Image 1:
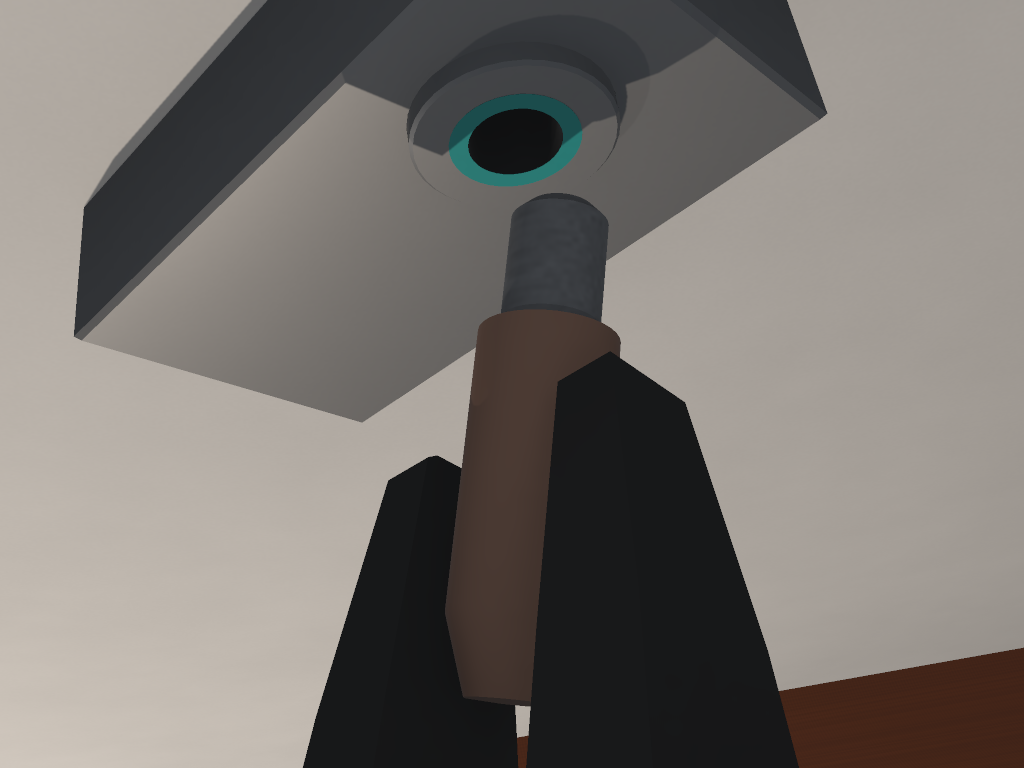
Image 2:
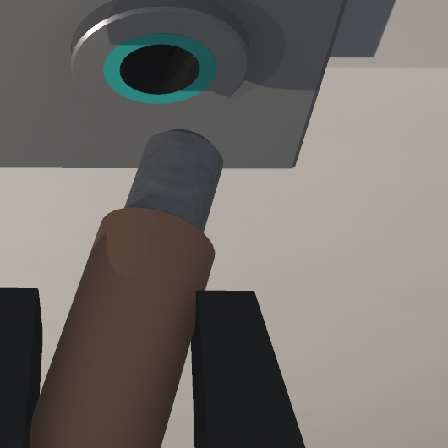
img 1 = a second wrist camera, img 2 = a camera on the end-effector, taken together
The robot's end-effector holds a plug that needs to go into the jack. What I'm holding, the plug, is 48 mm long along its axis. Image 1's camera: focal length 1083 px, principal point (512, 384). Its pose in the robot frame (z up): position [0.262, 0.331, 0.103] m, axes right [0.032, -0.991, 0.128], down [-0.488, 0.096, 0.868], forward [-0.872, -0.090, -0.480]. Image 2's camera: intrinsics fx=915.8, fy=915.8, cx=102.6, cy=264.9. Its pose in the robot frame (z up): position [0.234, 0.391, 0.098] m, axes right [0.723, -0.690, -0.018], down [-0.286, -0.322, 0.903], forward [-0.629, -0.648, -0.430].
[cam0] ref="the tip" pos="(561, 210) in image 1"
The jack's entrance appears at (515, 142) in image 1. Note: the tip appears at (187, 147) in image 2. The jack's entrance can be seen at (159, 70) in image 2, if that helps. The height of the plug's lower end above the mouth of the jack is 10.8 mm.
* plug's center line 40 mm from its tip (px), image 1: (523, 609)
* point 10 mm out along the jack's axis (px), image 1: (528, 216)
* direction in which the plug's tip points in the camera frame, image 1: [0.10, -0.94, 0.33]
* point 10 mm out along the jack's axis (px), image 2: (160, 136)
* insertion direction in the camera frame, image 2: [0.02, -0.90, 0.43]
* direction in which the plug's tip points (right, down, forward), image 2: [0.29, -0.85, 0.44]
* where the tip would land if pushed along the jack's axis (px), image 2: (185, 76)
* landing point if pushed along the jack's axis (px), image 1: (545, 129)

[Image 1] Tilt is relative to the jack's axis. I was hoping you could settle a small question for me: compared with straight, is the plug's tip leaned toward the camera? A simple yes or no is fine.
Yes

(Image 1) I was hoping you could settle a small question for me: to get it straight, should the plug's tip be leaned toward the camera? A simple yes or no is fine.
No

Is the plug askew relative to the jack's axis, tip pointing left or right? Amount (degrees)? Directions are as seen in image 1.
right, 14°

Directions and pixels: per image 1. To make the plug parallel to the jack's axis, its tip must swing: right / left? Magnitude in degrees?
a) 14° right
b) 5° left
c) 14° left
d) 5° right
c

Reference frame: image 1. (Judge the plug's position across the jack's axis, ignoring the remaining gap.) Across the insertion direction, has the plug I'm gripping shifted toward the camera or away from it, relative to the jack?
It has shifted toward the camera.

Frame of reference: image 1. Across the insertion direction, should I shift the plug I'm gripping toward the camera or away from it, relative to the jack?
I should shift it away from the camera.
